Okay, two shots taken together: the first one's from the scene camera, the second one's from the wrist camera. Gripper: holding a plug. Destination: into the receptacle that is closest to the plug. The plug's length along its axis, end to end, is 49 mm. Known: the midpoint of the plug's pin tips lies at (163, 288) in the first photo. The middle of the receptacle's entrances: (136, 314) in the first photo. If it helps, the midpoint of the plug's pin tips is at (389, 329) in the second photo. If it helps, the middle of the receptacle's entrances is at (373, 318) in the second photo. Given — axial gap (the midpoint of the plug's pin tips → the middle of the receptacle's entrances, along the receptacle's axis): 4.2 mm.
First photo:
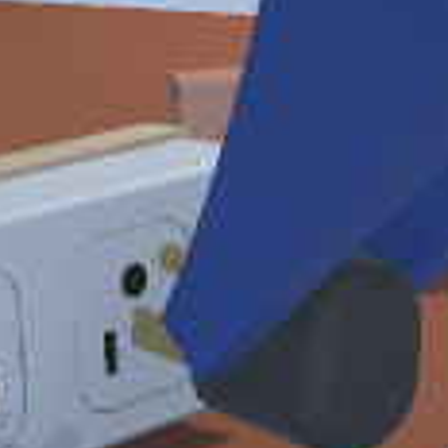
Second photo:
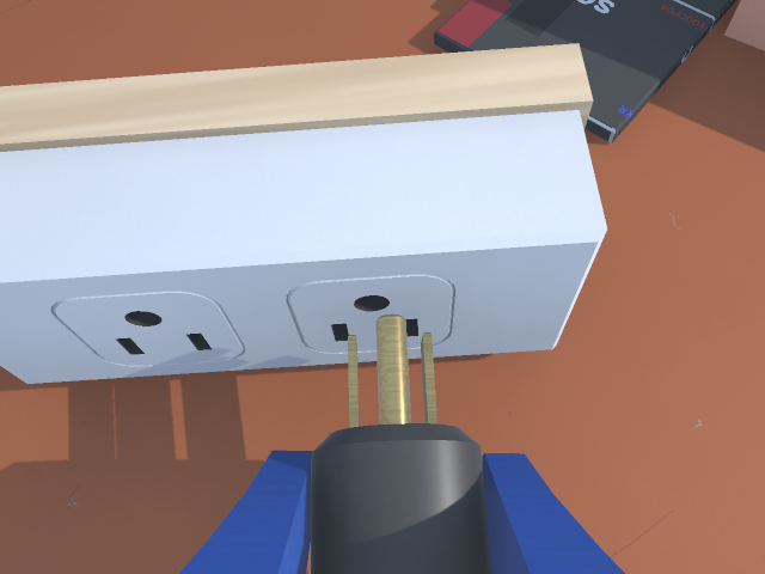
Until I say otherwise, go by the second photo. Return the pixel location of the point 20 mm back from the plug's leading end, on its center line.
(395, 451)
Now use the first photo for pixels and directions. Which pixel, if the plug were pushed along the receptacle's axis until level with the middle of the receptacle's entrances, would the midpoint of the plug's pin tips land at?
(147, 285)
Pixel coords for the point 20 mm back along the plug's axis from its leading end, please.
(246, 318)
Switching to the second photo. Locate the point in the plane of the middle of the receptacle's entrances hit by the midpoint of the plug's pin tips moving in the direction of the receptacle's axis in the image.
(388, 306)
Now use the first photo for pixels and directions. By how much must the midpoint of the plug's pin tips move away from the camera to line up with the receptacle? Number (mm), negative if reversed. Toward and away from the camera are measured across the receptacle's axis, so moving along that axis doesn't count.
-1.0
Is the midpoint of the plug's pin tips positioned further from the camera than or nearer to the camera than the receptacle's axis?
further
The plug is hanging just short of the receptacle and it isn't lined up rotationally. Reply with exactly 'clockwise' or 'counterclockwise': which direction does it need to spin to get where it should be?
counterclockwise
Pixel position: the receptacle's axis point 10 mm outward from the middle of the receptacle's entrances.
(176, 322)
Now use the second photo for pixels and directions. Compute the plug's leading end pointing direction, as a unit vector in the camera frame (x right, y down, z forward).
[-0.04, -0.93, 0.36]
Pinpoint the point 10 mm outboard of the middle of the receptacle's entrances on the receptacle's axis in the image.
(376, 372)
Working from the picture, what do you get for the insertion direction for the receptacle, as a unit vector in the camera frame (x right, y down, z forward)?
[-0.05, -0.88, 0.46]
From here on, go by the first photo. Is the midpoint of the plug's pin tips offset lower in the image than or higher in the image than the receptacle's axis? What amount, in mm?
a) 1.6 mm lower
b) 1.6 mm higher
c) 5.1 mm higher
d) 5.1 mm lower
c
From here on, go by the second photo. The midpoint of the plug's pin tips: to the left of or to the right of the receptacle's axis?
right
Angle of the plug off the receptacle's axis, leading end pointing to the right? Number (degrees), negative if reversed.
1
